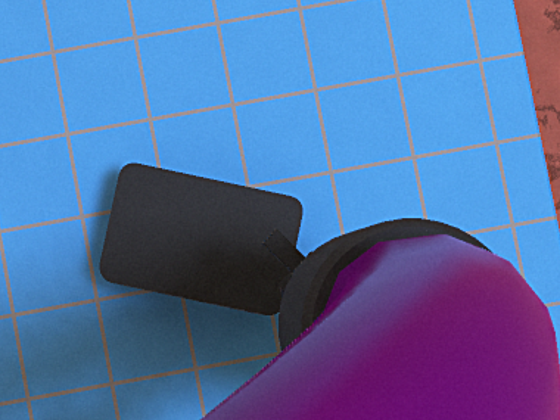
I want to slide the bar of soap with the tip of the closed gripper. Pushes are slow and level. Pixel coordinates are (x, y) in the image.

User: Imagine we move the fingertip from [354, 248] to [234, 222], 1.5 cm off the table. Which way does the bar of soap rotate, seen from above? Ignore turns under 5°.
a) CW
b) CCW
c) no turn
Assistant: b

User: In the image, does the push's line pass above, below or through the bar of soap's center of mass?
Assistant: Above it
